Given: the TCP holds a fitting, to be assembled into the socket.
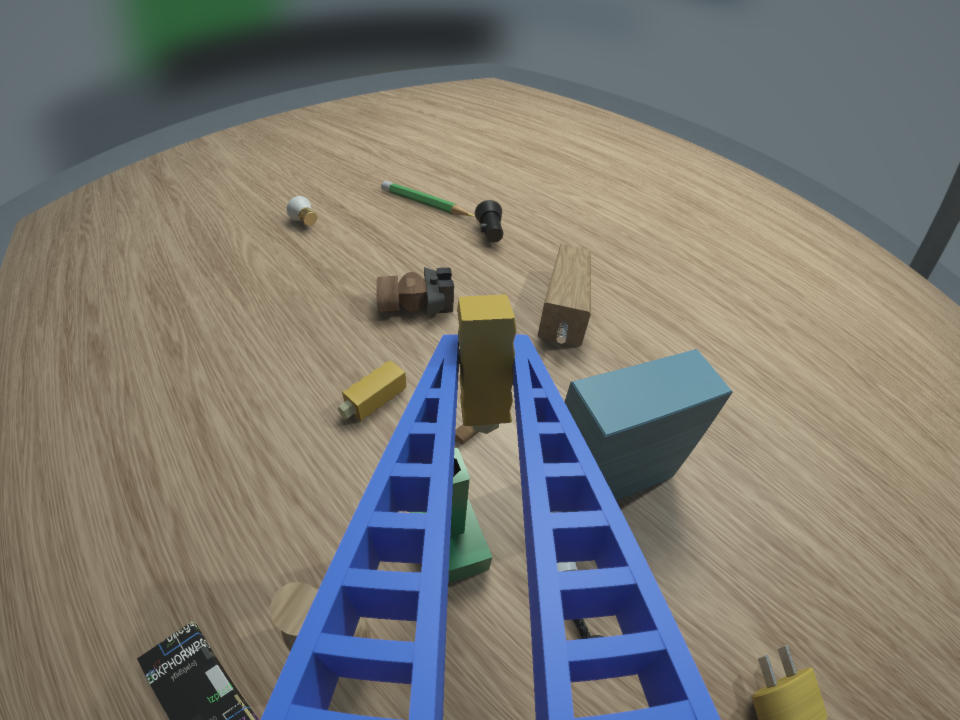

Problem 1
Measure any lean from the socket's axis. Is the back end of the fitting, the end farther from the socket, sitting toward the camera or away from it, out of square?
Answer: Away from it

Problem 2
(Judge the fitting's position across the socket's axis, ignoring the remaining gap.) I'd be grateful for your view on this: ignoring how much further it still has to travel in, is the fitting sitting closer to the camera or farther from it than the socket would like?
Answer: farther

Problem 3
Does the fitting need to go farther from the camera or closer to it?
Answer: Closer to the camera, by 4.5 mm.

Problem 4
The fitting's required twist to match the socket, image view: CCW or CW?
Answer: CCW

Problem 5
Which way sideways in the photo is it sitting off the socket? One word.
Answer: right

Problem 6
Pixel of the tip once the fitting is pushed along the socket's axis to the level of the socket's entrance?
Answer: [480, 458]

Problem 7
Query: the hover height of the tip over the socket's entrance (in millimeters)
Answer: 20.2

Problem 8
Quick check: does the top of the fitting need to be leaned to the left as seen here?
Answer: No.

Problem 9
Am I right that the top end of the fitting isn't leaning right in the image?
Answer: Yes

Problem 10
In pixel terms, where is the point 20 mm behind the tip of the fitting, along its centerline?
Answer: [485, 372]

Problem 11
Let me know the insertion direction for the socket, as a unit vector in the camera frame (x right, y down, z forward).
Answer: [-0.07, 0.70, 0.71]

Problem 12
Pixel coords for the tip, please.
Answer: [485, 424]

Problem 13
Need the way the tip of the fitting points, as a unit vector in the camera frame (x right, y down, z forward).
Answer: [0.00, 0.82, 0.57]

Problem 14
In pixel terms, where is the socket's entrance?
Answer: [447, 467]

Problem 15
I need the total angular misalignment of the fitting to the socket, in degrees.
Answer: 11
